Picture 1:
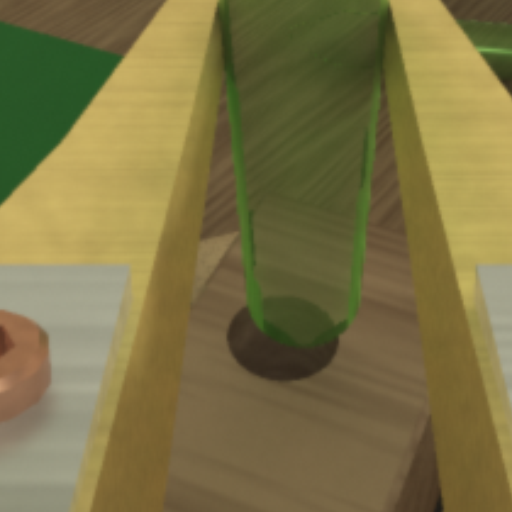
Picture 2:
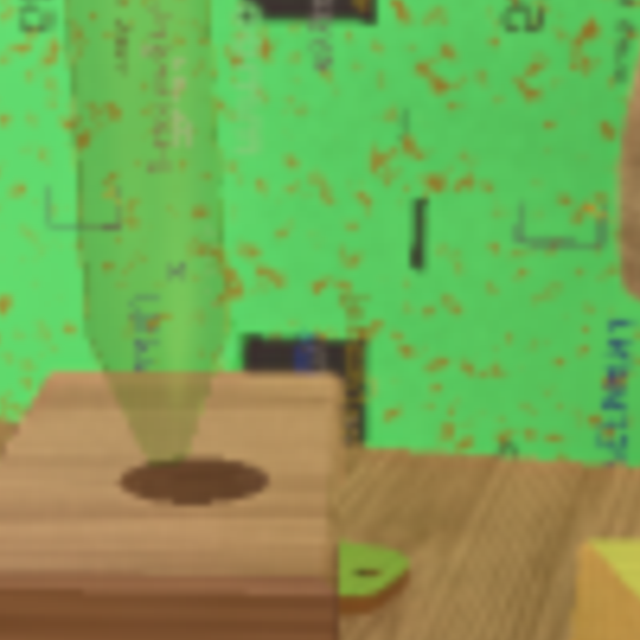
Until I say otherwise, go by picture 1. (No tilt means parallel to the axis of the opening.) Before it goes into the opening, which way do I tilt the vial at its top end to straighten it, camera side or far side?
Far side
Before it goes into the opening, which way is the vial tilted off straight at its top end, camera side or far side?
Camera side
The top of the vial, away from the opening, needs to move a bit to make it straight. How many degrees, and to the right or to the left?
2.0° to the right
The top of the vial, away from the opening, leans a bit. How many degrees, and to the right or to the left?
2.0° to the left
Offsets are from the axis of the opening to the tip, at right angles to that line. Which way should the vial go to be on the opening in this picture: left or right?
left
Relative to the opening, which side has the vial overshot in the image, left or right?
Right
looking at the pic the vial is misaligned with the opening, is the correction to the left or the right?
to the left
